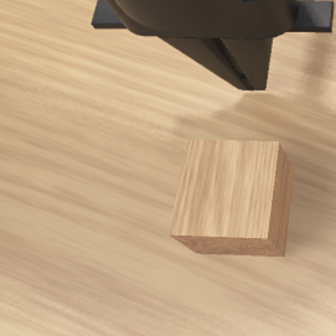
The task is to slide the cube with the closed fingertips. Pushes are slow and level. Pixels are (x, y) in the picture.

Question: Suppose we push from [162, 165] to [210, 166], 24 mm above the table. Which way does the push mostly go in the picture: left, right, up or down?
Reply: right

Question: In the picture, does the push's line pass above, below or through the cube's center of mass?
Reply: Above it

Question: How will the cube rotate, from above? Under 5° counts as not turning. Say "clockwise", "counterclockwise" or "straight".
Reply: clockwise
